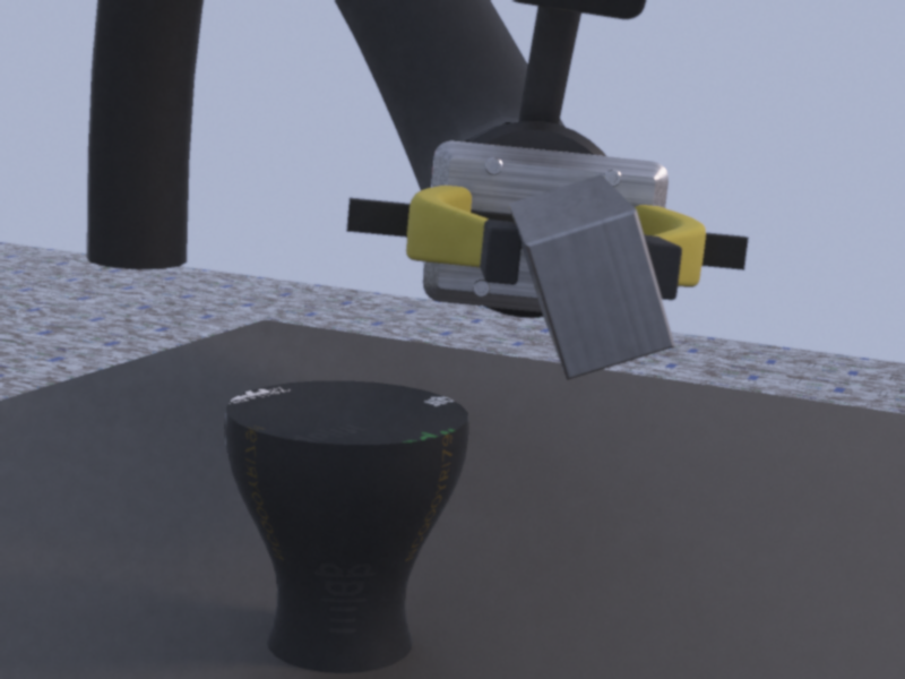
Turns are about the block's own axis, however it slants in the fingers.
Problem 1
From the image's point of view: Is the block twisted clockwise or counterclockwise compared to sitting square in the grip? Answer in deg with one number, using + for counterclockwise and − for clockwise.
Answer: +23

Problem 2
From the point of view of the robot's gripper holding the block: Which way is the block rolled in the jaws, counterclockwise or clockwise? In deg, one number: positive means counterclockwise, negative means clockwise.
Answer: -23

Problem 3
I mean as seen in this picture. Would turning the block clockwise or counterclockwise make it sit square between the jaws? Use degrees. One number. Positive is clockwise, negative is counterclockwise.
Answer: +23

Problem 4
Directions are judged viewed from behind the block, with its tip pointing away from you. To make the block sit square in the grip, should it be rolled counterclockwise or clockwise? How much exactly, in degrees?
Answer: 23° counterclockwise
